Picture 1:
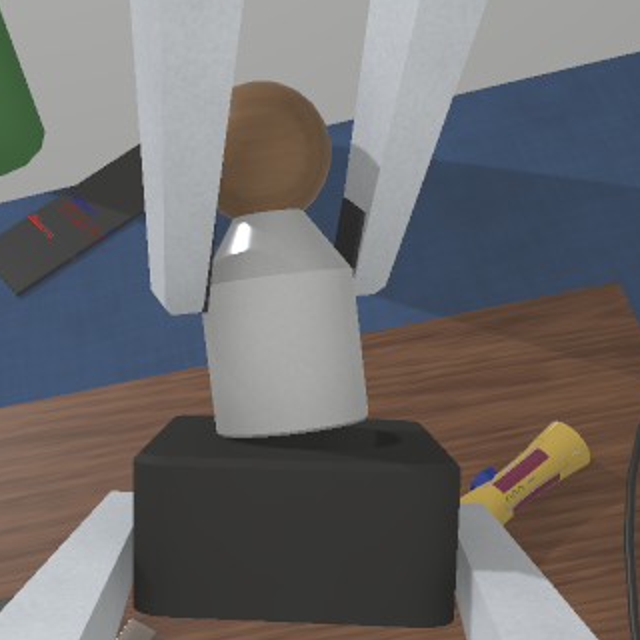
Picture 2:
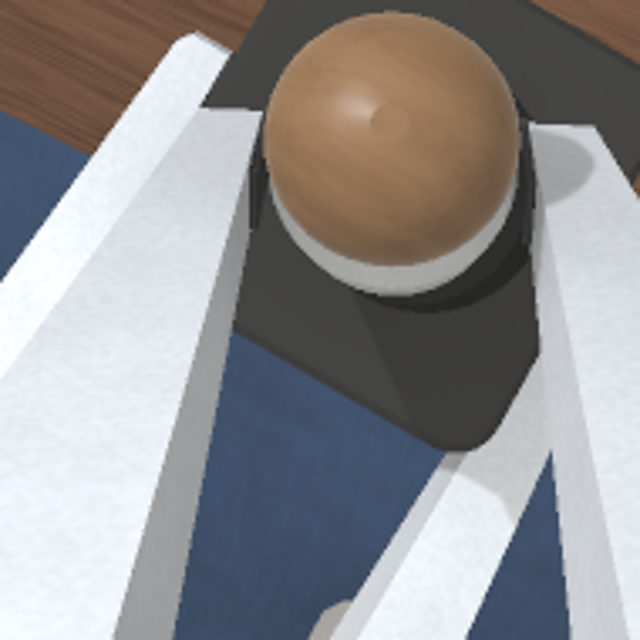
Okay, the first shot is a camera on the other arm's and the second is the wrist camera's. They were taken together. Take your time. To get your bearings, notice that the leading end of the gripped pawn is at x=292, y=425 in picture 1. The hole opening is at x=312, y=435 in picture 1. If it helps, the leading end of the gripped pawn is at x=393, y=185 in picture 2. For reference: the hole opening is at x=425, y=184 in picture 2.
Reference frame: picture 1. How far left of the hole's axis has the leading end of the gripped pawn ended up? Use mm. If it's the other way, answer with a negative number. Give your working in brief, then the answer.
Leading end at x=292, y=425, hole at x=312, y=435
Gap along the axis ≈ 1.8 mm
Pushed straight in, it lands at x=292, y=437
Its miss has a component of 20.2 px left
Scale that way ≈ 6.22 px/mm
Offset = 20.2 / 6.22 = 3.2 mm
Answer: 3.2
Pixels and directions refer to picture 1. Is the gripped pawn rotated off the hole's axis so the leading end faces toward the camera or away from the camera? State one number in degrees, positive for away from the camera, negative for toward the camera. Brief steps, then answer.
If it were straight, the gripped pawn would be seen about 82° from end-on
It's seen about 84° from end-on
Its rear end leans 84 - 82 = 2° away from the camera, so its leading end points toward the camera
Answer: -2
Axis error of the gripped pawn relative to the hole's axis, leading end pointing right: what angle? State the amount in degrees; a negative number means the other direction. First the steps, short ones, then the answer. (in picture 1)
Leading end at x=292, y=425
50 mm back along its center line: x=255, y=108
If it were straight, that would be at x=300, y=103
The difference has a component of 45.5 px left
At about 6.48 px/mm, that's 45.5 / 6.48 = 7.0 mm
Its rear end leans asin(7.0 / 50) = 8° that way, so its leading end points right
Answer: 8
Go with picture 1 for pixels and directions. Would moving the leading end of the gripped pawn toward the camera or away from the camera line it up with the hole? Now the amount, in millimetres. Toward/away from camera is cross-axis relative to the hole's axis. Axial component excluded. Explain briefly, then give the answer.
Leading end at x=292, y=425, hole at x=312, y=435
Gap along the axis ≈ 1.8 mm
Pushed straight in, it lands at x=292, y=437
Its miss has a component of 1.8 px toward the camera
Scale that way ≈ 0.9 px/mm
Offset = 1.8 / 0.9 = 2.0 mm
Answer: away, 2.0 mm
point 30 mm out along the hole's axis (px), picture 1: x=317, y=248
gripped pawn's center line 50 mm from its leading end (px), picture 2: x=390, y=128
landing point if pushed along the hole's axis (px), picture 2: x=391, y=185
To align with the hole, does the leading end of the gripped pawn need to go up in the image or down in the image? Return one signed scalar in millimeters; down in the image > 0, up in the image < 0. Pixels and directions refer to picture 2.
-0.1
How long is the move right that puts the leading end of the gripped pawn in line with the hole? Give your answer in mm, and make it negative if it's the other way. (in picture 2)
3.8
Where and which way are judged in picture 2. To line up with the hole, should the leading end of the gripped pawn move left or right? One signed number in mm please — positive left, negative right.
-3.8
